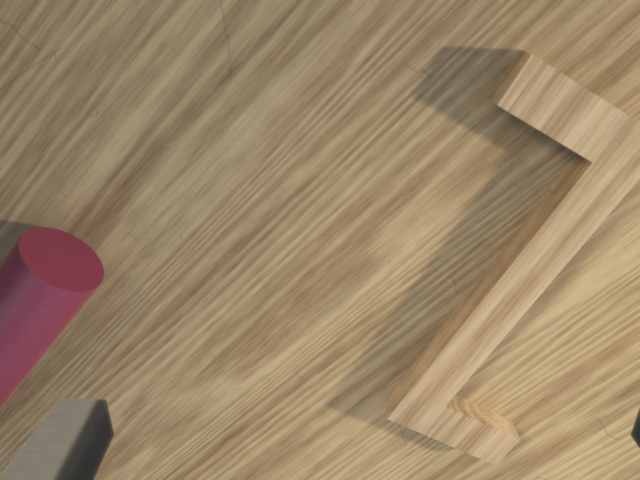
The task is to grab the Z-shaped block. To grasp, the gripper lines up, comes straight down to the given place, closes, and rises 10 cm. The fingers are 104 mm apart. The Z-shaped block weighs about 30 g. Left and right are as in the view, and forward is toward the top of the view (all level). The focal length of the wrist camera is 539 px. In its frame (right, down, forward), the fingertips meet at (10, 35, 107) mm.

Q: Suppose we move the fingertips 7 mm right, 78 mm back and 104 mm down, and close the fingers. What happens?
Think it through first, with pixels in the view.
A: Open fingertips: (240, 377) and (480, 377)
Their height above the table: 6 mm
Way in: clear.
The fingers overlap it by 6 mm from their tips.
Width at the pads: 29 mm
Once gripped, the pads press on it about 20° from head-on.
Weight: about 30 g
Center of mass: (505, 290), 50 mm horizontally from the middle of where it's gripped
The pads can hold that.
Answer: It's held firmly, and lifts cleanly.
